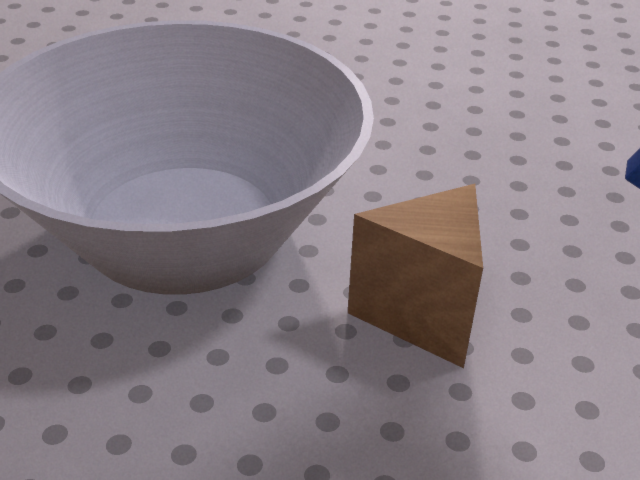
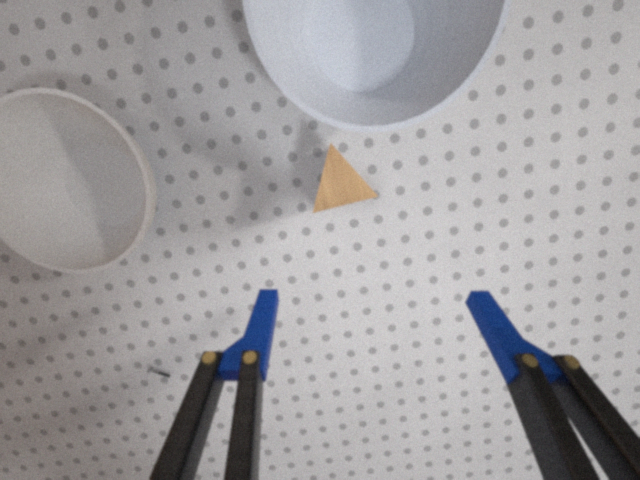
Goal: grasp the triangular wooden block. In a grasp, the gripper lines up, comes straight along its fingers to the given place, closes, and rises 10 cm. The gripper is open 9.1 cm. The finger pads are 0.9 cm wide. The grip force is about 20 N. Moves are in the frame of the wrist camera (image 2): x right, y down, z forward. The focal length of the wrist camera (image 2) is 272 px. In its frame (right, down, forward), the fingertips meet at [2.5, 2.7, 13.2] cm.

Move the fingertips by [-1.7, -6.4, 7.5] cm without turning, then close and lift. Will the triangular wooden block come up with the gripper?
Yes.
